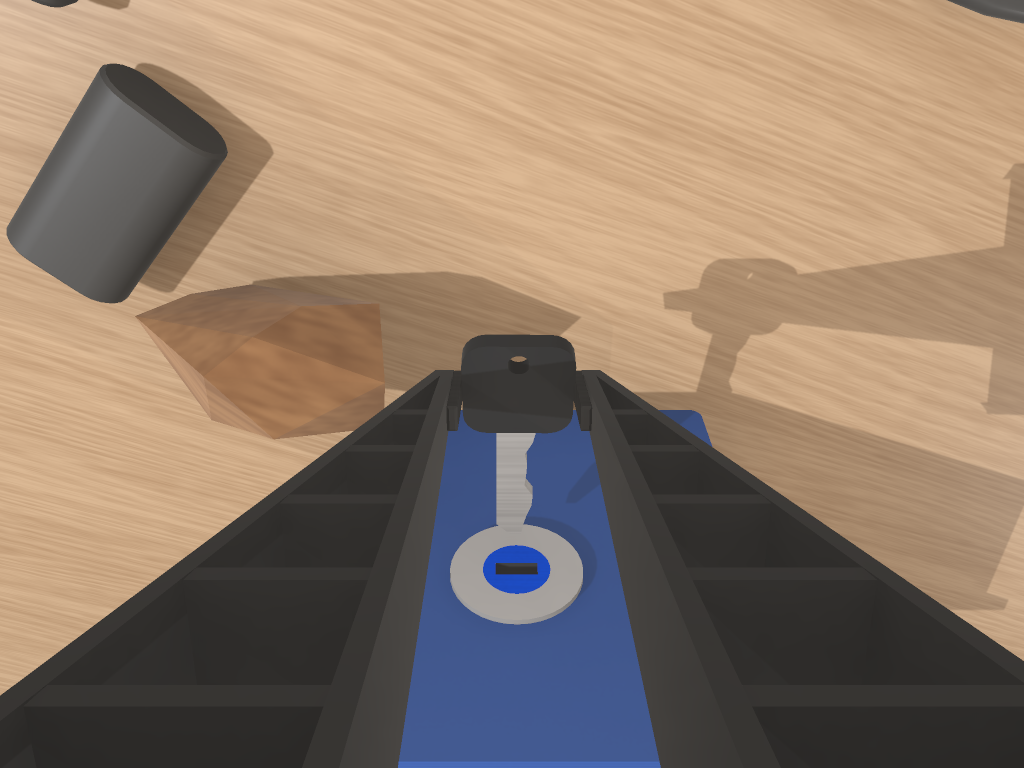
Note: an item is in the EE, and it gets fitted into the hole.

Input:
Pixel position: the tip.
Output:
(515, 529)
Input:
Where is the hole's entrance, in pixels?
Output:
(516, 568)
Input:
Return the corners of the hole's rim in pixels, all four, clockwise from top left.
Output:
(495, 563), (537, 563), (537, 574), (495, 574)
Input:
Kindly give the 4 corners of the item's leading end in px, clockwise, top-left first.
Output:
(509, 524), (520, 524), (520, 533), (509, 533)
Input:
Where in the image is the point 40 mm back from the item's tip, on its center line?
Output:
(518, 383)
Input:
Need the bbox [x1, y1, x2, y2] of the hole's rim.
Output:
[495, 563, 537, 574]
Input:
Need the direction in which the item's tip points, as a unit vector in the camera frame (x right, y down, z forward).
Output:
[-0.01, 0.77, 0.64]
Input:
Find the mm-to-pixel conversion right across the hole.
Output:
4.9
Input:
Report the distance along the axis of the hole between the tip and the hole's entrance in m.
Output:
0.0036 m
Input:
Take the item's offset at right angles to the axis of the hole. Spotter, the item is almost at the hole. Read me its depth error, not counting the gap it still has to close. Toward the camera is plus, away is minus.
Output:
-8.0 mm
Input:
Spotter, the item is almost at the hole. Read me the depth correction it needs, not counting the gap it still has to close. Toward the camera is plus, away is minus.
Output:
+8.0 mm
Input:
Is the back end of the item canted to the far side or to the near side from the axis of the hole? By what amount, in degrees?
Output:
near side, 7.4 degrees
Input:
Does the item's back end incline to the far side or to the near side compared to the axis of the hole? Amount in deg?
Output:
near side, 7.4 degrees
